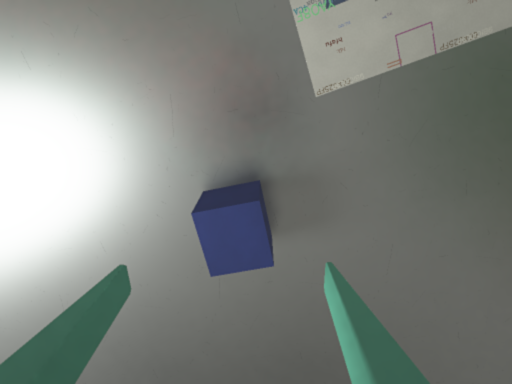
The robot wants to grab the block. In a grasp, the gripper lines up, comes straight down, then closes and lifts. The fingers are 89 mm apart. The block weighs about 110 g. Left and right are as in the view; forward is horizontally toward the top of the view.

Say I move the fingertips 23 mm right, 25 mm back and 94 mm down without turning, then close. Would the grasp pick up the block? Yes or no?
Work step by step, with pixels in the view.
Open fingertips: [213, 230] and [328, 229]
Their height above the table: 27 mm
Way in: a finger hits the block at [209, 250].
Answer: No
